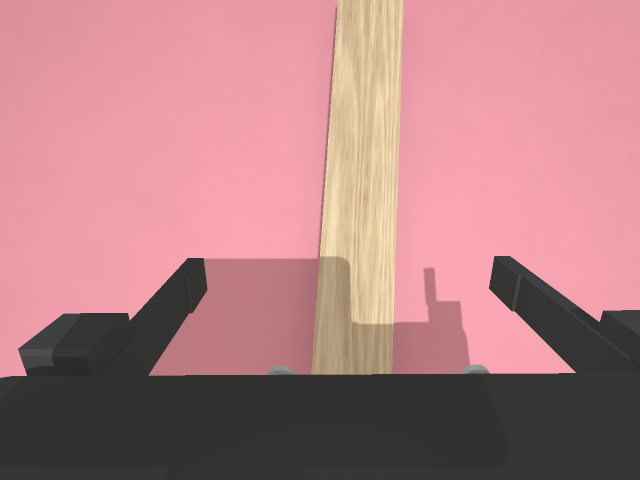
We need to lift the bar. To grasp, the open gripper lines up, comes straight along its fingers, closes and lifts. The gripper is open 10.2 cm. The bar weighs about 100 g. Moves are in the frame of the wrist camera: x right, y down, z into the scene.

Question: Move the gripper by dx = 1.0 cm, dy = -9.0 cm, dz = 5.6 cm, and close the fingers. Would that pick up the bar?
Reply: No.
